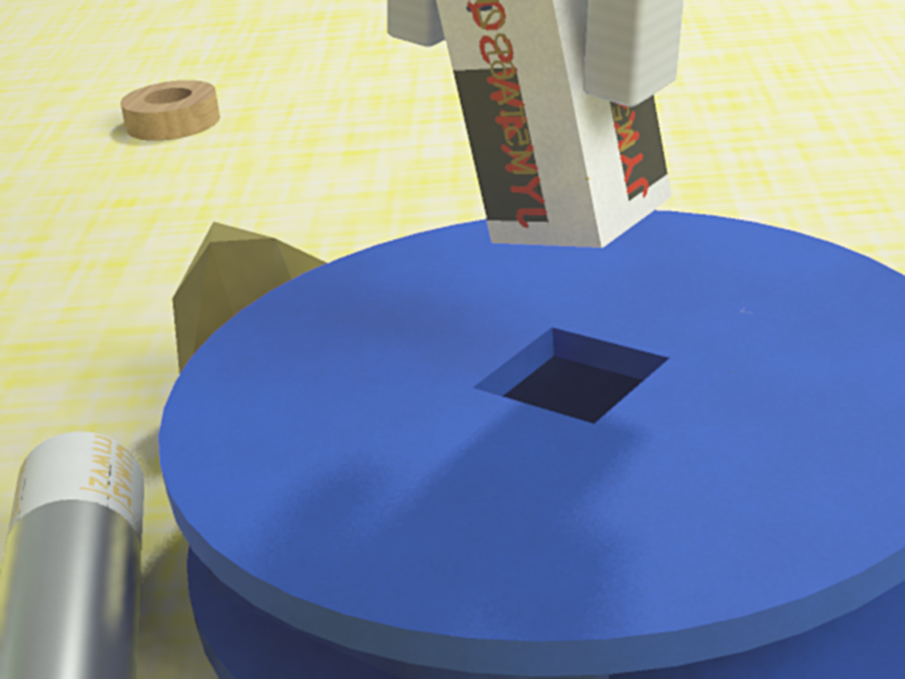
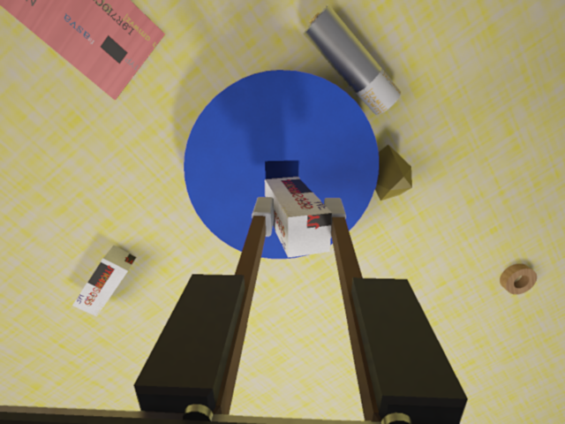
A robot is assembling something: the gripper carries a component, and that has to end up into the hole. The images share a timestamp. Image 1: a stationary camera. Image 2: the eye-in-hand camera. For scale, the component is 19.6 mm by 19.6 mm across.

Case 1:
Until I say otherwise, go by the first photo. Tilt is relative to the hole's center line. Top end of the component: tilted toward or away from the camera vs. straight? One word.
away

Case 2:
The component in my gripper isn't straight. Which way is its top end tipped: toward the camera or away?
Away from the camera.

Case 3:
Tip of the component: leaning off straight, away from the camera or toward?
Toward

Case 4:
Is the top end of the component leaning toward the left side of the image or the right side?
Left side

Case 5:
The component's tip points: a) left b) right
b

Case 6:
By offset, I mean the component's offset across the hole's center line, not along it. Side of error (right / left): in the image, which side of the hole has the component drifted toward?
Right

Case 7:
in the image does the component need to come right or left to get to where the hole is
left

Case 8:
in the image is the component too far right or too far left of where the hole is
too far right
